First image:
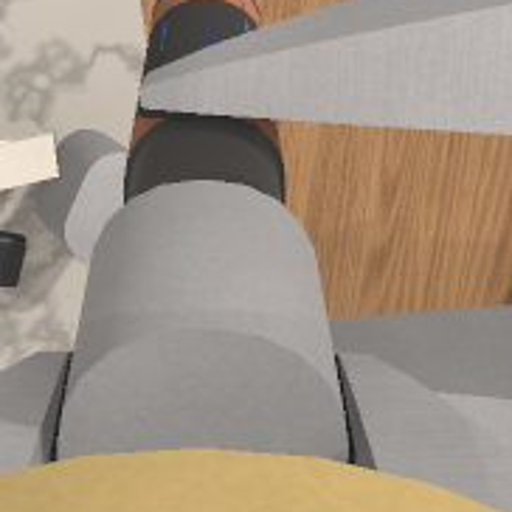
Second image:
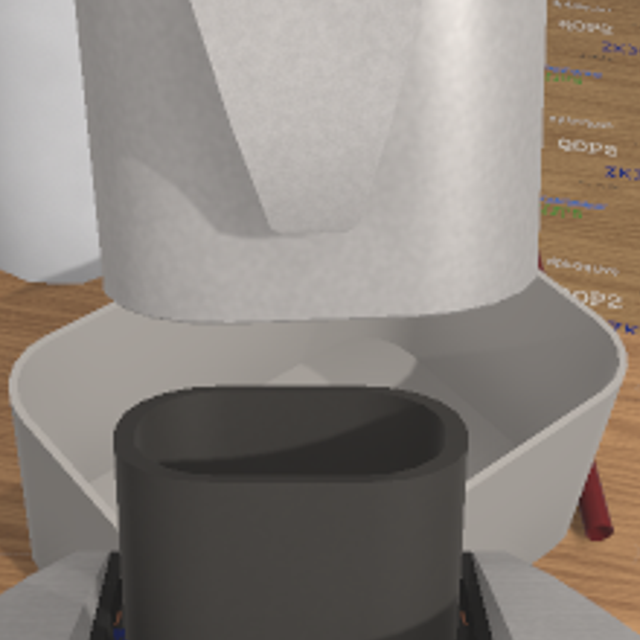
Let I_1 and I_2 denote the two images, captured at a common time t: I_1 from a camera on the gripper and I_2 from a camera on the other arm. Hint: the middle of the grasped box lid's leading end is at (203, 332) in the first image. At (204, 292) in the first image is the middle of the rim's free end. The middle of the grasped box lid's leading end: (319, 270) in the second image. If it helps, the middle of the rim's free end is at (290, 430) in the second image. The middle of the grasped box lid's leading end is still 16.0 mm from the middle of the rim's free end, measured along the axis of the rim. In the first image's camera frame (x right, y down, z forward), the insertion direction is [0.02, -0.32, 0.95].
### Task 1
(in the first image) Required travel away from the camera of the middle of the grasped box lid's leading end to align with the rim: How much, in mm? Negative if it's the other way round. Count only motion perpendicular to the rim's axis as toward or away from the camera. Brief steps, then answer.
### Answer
The first image: leading end at (203, 332), rim at (204, 292)
The second image: leading end at (319, 270), rim at (290, 430)
Let g be the gap along the axis, d the offset away from the first image's camera, and s the offset to the right in the first image
s ≈ -0.1 mm
In the first image it looks 4.6 mm out along the axis: 0.43 g + 0.9 d = 4.6
In the second image it looks 14.5 mm out along the axis: 0.9 g - 0.43 s = 14.5
Solving: g = 16.1 mm, d = -2.6 mm
=> 2.6
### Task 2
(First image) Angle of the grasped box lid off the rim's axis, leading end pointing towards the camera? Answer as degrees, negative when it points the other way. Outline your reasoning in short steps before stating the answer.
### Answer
Leading end at (203, 332)
20 mm back along its center line: (202, 429)
If it were straight, that would be at (202, 423)
The difference has a component of 6.9 px farther from the camera
At about 8.54 px/mm, that's 6.9 / 8.54 = 0.8 mm
Its back end leans asin(0.8 / 20) = 2° that way, so its leading end points closer to the camera
=> 2
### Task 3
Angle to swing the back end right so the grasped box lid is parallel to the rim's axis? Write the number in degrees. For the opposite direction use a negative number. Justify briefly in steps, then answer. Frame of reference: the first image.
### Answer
Leading end at (203, 332)
20 mm back along its center line: (202, 429)
If it were straight, that would be at (202, 423)
The difference has a component of 0.3 px right
At about 9.76 px/mm, that's 0.3 / 9.76 = 0.0 mm
Its back end leans asin(0.0 / 20) = 0° that way
=> 0
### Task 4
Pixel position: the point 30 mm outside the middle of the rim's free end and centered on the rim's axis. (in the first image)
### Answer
(203, 414)
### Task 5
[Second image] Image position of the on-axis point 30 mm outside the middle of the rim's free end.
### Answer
(290, 116)
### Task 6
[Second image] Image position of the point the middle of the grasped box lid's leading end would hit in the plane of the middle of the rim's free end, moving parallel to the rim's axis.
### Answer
(317, 430)
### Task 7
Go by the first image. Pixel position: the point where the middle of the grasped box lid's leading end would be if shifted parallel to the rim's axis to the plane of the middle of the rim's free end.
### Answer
(203, 274)
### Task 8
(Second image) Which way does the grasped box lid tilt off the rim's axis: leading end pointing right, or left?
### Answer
Right
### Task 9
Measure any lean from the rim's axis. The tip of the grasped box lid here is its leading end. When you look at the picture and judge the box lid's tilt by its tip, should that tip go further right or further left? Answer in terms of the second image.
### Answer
The tip should go further left.
